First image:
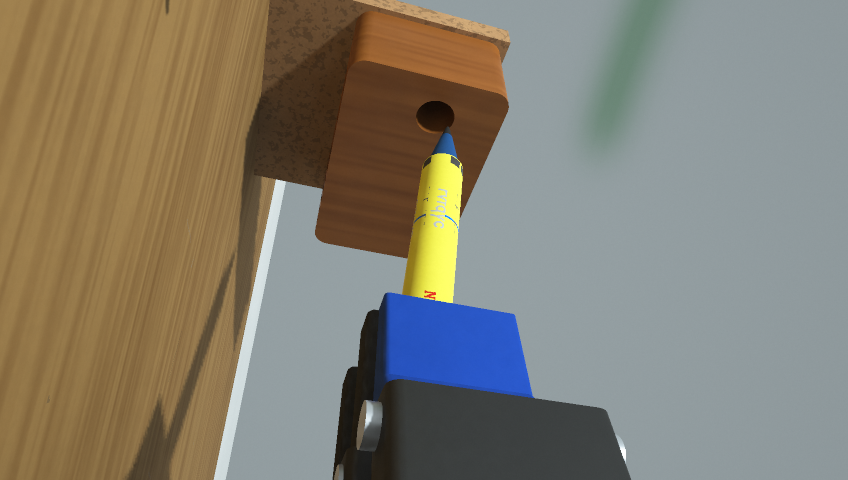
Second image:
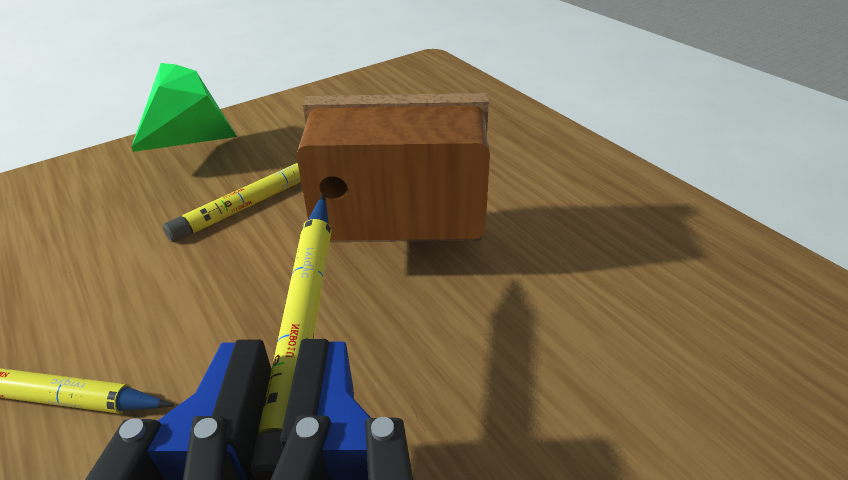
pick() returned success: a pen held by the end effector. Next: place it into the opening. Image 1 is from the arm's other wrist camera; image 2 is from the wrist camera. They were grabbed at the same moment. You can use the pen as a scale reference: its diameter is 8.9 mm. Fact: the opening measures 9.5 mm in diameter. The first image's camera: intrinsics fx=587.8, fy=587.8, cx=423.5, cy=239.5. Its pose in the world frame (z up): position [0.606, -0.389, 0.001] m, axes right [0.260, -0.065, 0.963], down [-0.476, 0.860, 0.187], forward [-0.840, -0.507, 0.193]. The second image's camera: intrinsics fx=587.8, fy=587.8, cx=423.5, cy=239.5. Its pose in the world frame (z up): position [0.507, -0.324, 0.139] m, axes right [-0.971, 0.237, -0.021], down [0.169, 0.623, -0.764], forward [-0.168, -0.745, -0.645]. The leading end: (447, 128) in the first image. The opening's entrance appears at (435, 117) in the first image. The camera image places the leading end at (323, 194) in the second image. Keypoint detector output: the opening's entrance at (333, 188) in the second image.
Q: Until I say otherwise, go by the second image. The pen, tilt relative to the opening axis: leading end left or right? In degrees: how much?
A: left, 1°
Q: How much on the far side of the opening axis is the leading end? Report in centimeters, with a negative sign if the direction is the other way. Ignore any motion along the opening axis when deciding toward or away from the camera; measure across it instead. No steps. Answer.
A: -0.16
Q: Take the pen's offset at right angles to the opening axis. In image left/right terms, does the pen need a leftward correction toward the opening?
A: No
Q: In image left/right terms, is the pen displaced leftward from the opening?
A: Yes
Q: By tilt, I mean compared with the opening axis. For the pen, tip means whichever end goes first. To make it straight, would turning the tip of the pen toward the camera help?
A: No
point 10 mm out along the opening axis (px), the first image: (435, 141)
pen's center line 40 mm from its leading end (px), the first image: (433, 247)
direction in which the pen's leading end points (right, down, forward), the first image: [0.10, -0.69, 0.71]
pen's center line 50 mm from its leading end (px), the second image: (299, 319)
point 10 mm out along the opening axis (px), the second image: (329, 206)
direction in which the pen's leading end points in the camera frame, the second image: [0.01, -0.72, 0.70]
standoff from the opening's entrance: 0.65 cm
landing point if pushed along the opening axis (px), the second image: (326, 182)
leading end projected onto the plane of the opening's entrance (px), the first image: (446, 112)
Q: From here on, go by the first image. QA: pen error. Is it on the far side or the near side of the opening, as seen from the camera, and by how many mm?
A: Near side, 1.3 mm
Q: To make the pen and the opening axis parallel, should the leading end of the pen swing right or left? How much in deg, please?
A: left, 5°
